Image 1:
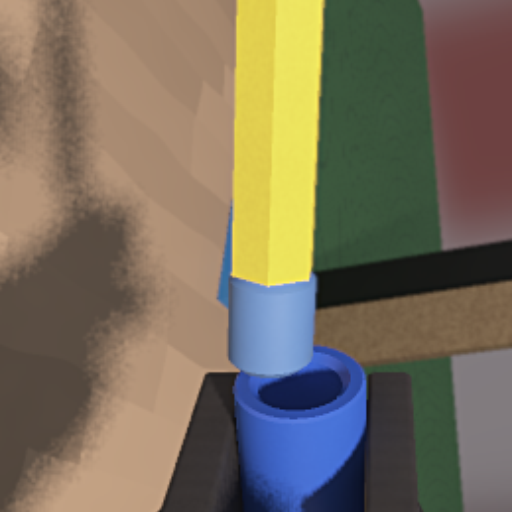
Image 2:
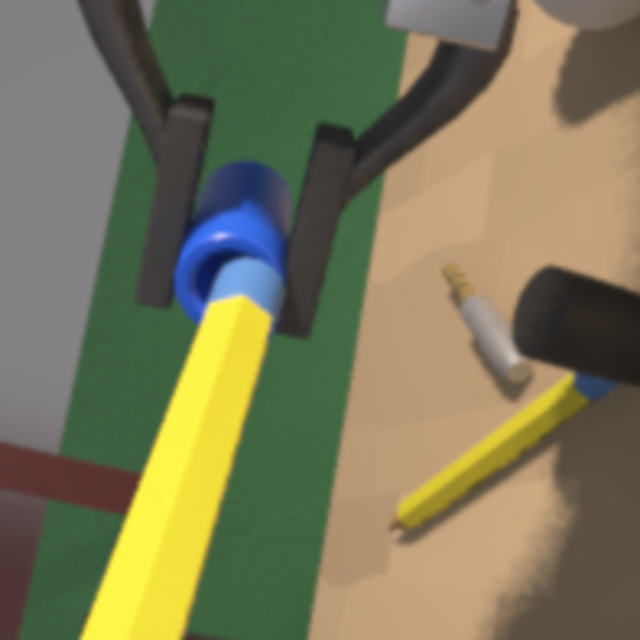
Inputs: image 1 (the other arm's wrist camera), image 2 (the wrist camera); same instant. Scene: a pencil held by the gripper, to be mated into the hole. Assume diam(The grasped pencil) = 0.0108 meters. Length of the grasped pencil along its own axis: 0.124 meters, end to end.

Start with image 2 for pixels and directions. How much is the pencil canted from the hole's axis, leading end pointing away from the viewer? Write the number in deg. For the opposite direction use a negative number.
-6
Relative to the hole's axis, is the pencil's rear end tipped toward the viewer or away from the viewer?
away
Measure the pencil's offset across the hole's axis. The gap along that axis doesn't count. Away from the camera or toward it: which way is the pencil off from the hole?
toward
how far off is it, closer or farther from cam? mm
closer, 2.6 mm
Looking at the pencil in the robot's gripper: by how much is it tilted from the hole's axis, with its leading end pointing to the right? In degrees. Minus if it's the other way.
4
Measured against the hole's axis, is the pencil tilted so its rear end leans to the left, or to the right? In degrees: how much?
left, 4°
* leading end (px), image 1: [270, 361]
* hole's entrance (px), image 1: [299, 379]
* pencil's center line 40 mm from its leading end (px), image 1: [280, 46]
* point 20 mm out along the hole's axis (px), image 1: [293, 242]
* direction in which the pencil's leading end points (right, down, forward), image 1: [-0.06, 0.97, 0.22]
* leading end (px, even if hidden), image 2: [250, 286]
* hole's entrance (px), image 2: [228, 286]
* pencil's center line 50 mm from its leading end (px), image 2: [187, 476]
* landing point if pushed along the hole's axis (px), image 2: [252, 275]
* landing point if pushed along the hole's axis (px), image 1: [272, 390]
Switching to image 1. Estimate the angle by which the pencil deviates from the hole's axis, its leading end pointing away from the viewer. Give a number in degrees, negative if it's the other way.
-5
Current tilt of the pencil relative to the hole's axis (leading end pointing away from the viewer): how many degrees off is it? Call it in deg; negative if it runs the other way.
-5
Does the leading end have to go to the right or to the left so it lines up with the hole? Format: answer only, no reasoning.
right
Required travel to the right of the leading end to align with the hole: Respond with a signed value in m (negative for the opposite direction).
0.0038
